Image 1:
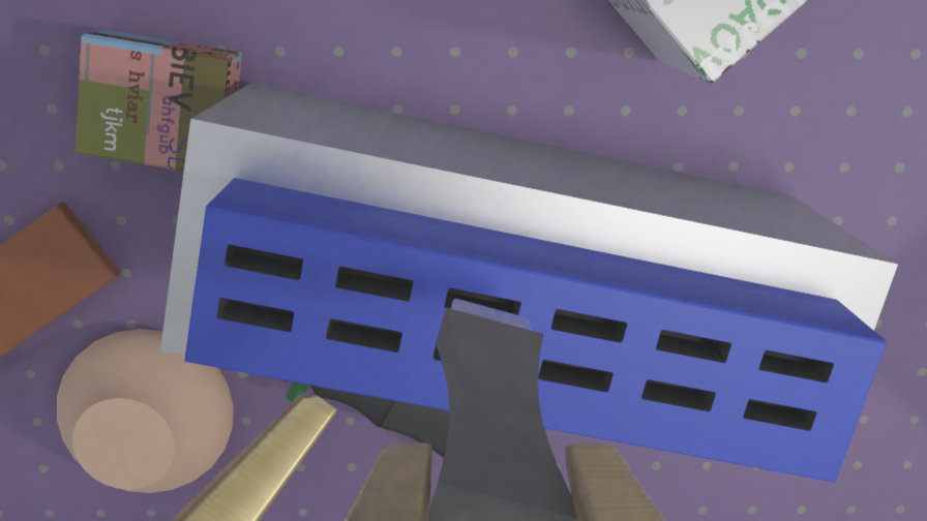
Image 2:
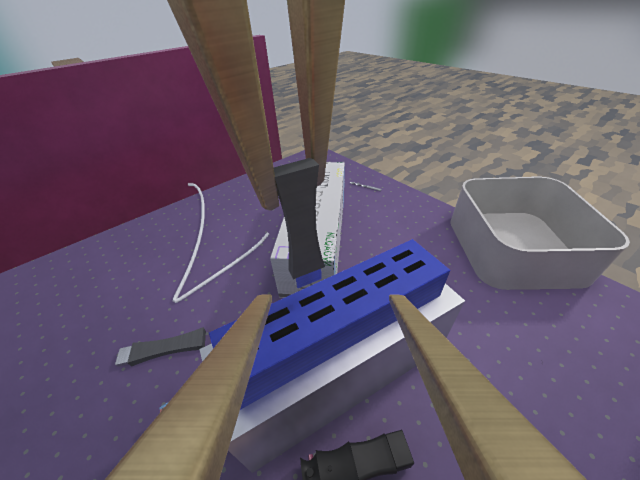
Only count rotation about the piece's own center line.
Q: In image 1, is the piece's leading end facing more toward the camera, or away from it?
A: away
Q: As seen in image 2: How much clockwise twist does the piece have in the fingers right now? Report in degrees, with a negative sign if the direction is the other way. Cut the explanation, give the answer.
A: +16
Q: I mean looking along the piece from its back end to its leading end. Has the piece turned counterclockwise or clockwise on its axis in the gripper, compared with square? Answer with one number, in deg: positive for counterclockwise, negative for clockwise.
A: -16
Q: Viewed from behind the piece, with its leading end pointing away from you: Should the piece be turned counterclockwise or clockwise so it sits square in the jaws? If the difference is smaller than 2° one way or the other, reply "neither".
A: counterclockwise
